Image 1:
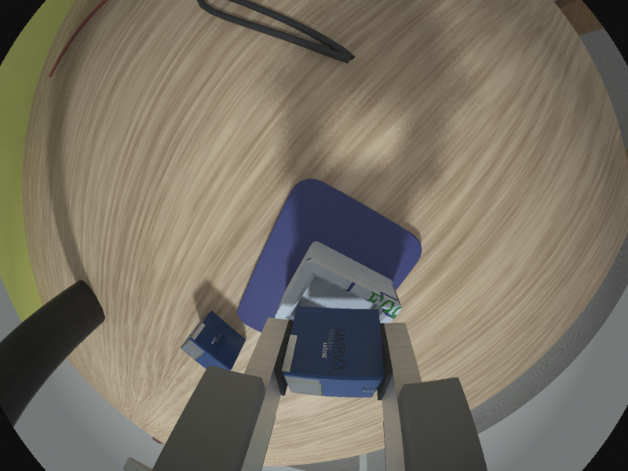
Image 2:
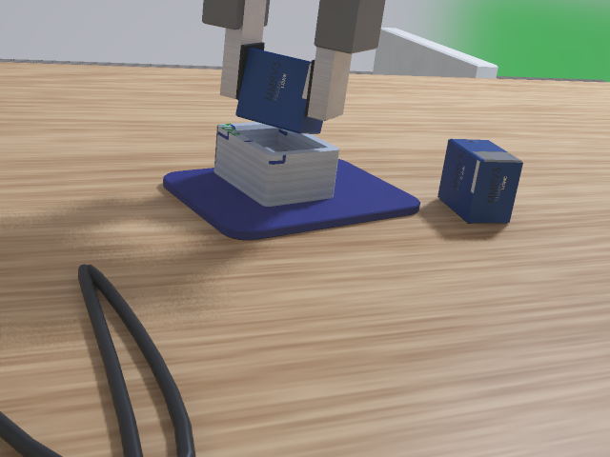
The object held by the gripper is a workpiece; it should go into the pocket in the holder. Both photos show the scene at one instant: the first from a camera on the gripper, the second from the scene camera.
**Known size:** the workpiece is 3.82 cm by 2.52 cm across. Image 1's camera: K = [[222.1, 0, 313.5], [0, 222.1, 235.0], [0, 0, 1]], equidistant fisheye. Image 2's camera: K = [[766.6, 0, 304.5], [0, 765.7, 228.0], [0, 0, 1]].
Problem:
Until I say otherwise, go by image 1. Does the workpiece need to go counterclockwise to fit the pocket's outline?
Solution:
No
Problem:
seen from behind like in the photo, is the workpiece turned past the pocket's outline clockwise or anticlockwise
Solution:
anticlockwise
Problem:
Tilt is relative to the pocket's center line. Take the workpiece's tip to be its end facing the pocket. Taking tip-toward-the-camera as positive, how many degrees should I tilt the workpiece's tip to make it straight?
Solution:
-12 degrees
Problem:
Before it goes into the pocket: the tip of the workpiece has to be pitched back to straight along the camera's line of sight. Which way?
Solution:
Away from the lens
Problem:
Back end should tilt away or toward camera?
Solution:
toward
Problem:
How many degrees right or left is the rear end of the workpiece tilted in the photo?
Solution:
2° left.
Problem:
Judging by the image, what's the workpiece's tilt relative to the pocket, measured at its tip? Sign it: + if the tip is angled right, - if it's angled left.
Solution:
2°
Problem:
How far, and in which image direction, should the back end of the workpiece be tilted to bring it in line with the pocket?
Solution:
2° to the right
